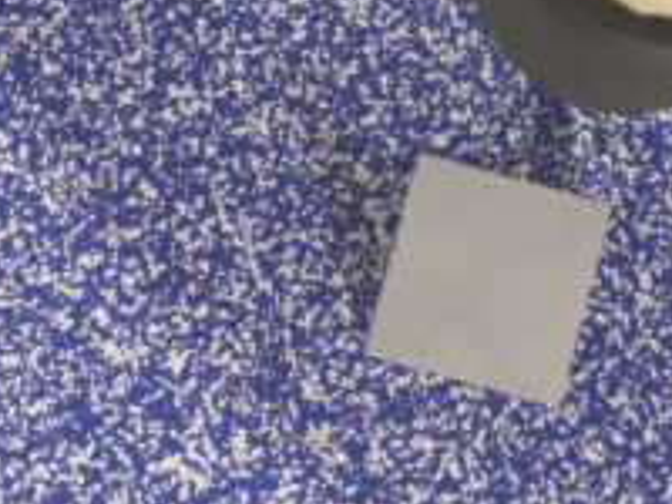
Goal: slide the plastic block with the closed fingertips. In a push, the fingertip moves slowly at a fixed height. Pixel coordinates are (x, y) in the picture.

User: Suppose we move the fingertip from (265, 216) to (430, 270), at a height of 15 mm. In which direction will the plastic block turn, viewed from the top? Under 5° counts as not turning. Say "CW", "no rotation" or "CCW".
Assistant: no rotation
